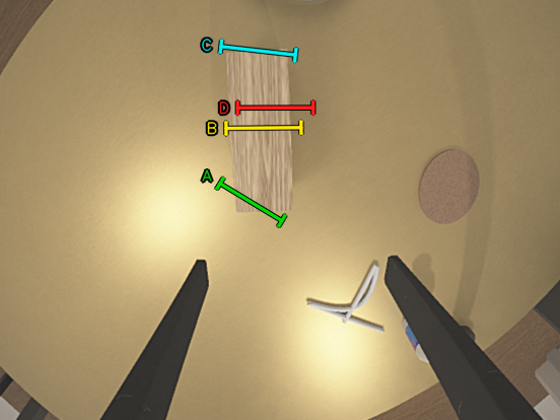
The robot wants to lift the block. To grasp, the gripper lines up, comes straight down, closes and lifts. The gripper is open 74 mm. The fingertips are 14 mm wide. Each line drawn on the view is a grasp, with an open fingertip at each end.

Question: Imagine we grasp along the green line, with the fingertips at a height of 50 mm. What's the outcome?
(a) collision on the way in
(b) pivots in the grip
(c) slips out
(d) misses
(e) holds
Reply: c
